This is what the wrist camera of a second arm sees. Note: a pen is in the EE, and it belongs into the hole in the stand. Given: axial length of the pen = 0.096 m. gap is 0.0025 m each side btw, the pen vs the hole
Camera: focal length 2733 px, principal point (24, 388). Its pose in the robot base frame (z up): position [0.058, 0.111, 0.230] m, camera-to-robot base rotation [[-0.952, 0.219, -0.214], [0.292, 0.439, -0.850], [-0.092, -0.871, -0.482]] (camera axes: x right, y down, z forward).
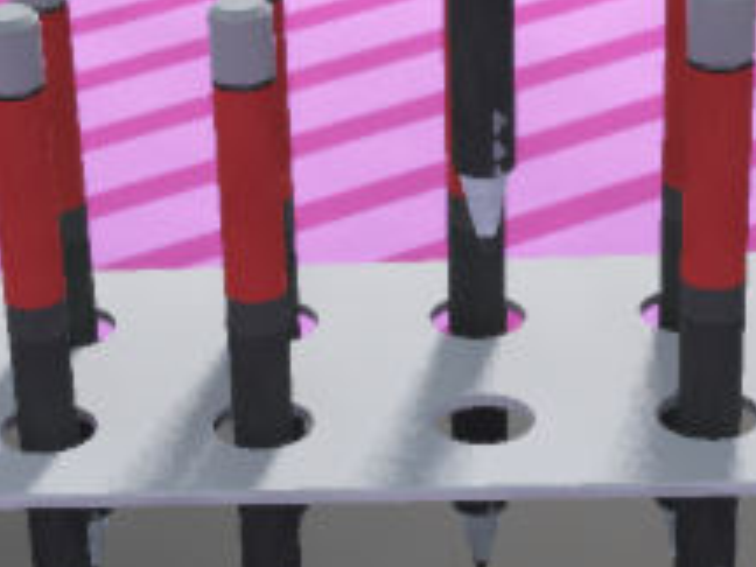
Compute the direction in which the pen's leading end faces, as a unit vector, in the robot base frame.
[-0.01, 0.00, -1.00]
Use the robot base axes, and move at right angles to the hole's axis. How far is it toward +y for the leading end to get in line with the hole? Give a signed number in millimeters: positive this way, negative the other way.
5.2
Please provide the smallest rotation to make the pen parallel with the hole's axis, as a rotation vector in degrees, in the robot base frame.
[0, -1, 0]
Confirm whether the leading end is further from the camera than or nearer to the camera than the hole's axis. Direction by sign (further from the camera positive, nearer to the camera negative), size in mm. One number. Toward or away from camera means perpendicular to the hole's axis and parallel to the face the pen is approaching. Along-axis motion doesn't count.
6.0
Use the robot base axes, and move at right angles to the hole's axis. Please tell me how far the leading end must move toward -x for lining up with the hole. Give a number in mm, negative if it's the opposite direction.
-3.1
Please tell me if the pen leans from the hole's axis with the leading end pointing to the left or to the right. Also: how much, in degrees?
right, 1 degree
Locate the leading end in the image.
(486, 254)
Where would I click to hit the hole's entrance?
(483, 419)
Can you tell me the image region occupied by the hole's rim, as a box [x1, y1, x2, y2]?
[432, 394, 535, 444]
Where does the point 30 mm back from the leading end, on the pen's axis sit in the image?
(481, 21)
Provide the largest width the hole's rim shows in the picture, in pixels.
103 px
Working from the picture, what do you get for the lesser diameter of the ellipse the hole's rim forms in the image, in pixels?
51 px
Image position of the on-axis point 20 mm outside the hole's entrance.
(481, 272)
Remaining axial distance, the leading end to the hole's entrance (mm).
19.3 mm
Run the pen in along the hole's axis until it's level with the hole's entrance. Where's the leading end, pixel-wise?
(488, 394)
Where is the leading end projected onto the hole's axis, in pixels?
(481, 277)
